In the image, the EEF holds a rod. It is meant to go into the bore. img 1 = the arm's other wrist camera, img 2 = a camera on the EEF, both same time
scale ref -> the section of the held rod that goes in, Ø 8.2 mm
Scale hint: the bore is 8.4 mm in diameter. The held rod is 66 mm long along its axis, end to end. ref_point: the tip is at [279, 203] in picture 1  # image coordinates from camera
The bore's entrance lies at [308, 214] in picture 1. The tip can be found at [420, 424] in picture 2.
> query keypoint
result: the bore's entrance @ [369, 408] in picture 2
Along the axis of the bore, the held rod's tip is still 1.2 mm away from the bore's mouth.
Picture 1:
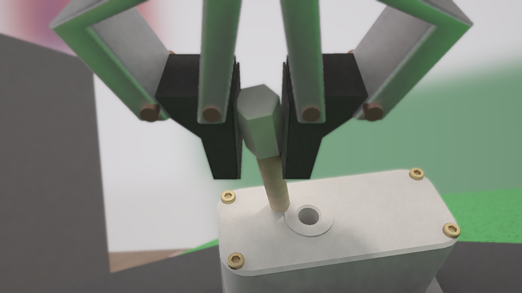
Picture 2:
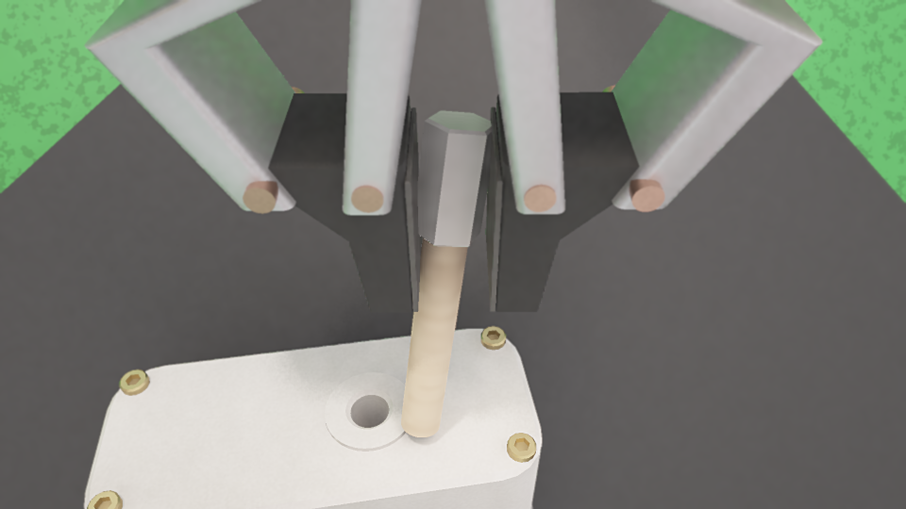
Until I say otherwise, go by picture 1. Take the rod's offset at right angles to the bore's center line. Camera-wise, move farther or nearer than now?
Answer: Nearer

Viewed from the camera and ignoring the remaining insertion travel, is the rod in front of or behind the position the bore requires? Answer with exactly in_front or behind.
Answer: behind

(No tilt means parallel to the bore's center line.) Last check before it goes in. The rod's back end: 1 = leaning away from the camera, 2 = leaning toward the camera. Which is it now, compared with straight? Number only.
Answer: 2

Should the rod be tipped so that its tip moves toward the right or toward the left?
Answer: Its tip should move toward the left.
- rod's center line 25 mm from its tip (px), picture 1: [273, 174]
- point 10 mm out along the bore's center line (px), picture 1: [310, 198]
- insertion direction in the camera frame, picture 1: [0.00, 0.73, 0.68]
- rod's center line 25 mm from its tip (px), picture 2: [433, 327]
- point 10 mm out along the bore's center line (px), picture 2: [364, 381]
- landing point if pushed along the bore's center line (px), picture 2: [420, 428]
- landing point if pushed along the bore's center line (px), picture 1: [279, 205]

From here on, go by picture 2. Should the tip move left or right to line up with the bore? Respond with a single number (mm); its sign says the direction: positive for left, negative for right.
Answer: 10.3

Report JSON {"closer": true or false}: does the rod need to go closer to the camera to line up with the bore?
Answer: {"closer": false}

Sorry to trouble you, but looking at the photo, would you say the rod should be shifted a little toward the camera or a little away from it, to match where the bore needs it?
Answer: away
